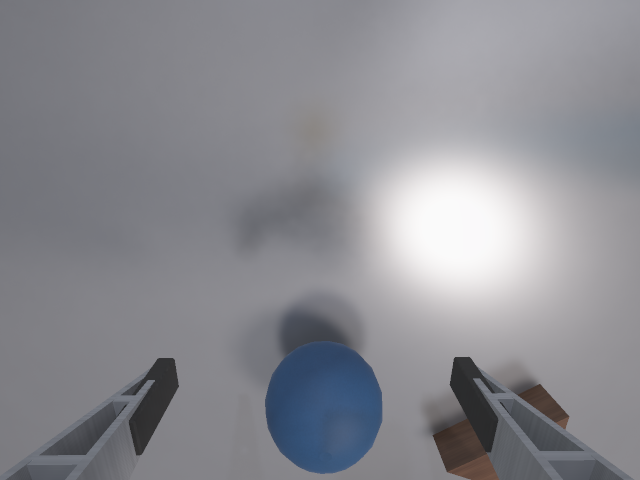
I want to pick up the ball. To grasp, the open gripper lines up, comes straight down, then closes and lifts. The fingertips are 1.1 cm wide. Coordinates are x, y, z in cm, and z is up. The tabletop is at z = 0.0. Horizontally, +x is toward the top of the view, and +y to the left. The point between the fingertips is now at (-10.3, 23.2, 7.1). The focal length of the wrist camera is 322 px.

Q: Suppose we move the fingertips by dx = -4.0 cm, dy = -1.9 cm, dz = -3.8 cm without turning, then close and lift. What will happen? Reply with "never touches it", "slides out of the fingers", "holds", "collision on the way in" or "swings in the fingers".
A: holds

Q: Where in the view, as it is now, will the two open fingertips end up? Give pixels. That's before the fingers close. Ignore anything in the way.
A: (252, 384) and (447, 383)

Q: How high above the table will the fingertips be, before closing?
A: 3.3 cm
